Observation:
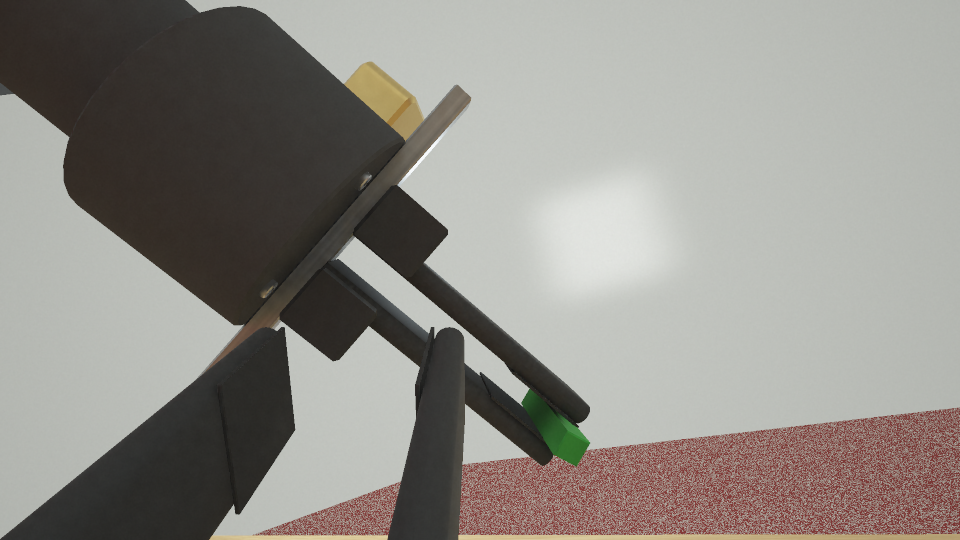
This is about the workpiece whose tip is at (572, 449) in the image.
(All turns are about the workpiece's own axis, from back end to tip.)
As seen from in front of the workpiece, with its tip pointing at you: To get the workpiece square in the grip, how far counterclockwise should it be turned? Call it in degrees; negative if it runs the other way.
-11
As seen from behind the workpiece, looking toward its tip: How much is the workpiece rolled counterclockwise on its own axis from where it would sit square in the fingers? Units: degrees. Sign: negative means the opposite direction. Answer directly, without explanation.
-11
